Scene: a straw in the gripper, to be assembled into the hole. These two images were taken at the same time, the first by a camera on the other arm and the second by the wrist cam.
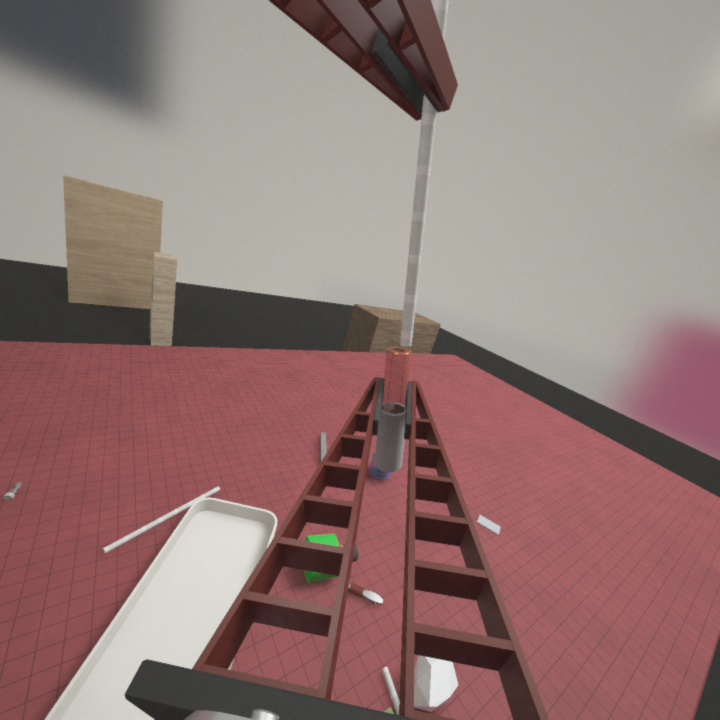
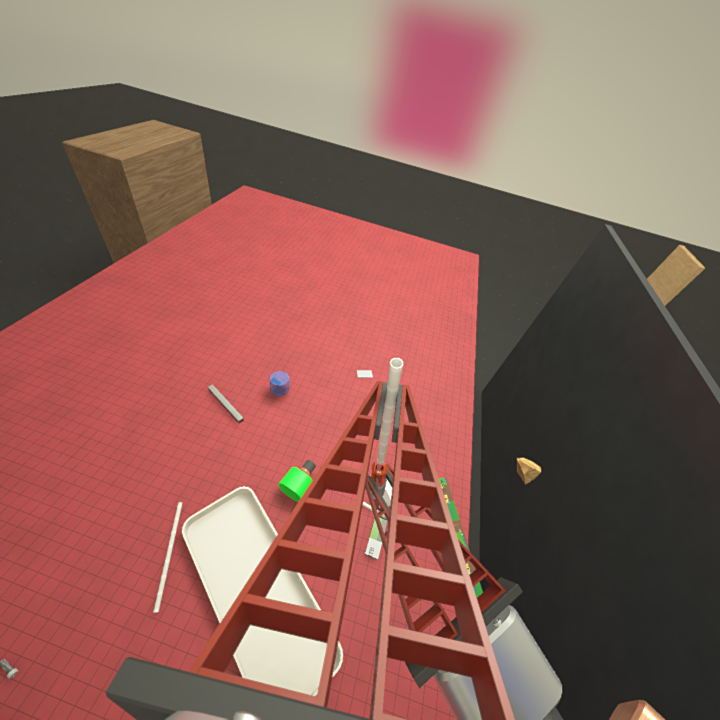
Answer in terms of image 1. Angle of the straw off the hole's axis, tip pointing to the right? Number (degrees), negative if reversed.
0

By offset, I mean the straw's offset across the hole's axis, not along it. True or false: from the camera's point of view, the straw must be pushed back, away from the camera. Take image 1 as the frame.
False

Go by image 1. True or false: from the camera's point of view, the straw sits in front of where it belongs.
False

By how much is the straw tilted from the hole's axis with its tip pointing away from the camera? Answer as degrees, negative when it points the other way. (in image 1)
1

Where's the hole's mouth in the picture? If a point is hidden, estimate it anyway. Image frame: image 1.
(399, 349)

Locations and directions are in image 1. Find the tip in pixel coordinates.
(405, 345)

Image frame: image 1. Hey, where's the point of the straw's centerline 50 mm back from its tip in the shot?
(416, 234)

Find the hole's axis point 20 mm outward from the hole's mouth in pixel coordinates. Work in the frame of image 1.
(403, 308)

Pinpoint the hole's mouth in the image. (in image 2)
(379, 467)

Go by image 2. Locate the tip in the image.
(380, 461)

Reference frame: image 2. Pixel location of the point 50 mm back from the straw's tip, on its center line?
(384, 434)

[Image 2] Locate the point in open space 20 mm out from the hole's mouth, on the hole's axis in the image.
(380, 458)

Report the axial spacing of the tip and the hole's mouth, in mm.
2 mm

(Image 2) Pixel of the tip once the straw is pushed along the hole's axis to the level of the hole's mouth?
(380, 461)

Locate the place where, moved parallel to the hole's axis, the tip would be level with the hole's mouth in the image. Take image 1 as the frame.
(405, 348)
